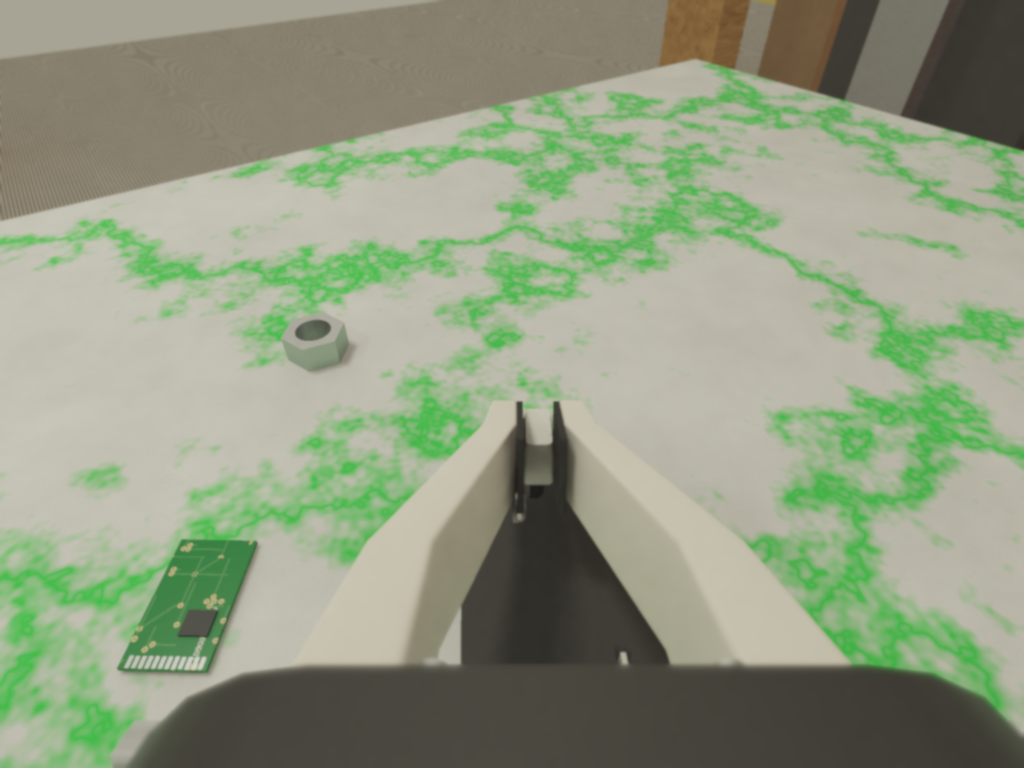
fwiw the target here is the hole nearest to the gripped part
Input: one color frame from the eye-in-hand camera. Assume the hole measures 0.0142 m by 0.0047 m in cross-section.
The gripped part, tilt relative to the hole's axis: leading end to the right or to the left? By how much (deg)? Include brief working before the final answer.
Leading end at (536, 481)
20 mm back along its center line: (537, 439)
If it were straight, that would be at (537, 439)
The difference has a component of 0.0 px to the left
At about 3.31 px/mm, that's 0.0 / 3.31 = 0.0 mm
Its tail end leans asin(0.0 / 20) = 0° that way
So: 0°
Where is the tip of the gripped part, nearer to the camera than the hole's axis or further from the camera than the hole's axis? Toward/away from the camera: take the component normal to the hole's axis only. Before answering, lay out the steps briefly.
Leading end at (536, 481), hole at (518, 504)
Gap along the axis ≈ 7.9 mm
Pushed straight in, it lands at (535, 496)
Its miss has a component of 8.5 px further from the camera
Scale that way ≈ 2.47 px/mm
Offset = 8.5 / 2.47 = 3.4 mm
So: Further
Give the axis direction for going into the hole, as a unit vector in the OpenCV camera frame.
[0.00, 0.74, 0.68]
